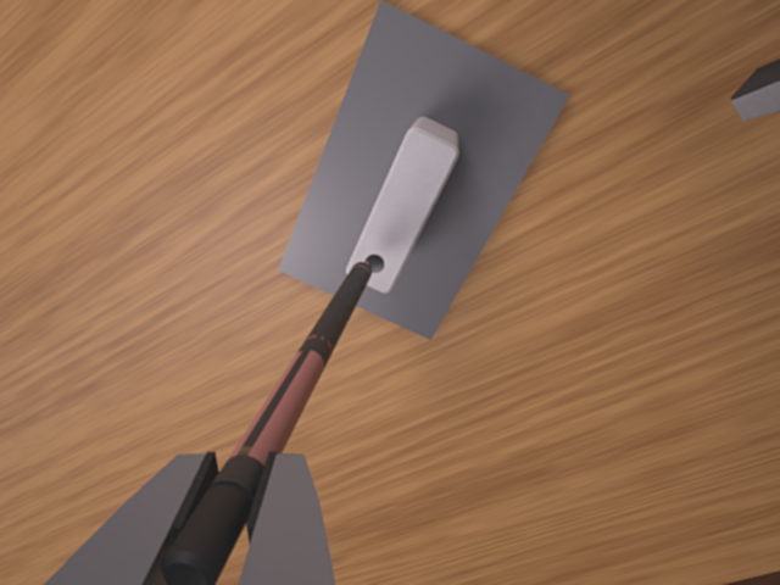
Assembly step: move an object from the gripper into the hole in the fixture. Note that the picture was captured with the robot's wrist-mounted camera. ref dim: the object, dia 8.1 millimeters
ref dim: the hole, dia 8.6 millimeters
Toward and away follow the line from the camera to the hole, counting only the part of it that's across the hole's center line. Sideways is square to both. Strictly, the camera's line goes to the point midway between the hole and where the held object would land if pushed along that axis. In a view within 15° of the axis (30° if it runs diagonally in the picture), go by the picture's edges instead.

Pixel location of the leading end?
(367, 262)
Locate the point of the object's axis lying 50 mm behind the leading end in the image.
(340, 308)
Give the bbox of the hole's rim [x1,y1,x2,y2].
[364, 254, 384, 273]
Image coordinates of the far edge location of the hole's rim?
(370, 272)
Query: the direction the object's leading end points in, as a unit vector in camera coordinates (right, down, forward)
[0.12, -0.34, 0.93]
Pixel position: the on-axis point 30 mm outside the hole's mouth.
(362, 292)
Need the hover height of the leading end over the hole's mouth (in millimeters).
8.2 mm
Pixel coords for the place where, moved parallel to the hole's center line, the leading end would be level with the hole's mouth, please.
(370, 255)
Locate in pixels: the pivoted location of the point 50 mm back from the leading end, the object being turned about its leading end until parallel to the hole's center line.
(341, 317)
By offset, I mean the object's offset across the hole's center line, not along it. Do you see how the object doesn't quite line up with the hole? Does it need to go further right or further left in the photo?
It needs to go further right.
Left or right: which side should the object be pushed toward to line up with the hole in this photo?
right
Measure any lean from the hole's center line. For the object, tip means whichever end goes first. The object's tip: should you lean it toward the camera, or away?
toward
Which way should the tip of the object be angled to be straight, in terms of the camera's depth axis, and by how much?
Toward the camera, 3°
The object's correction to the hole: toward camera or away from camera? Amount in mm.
Away from camera, 2.5 mm.
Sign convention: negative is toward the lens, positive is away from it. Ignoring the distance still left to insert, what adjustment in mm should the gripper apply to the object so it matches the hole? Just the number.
2.5
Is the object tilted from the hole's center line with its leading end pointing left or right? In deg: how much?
Right, 1°
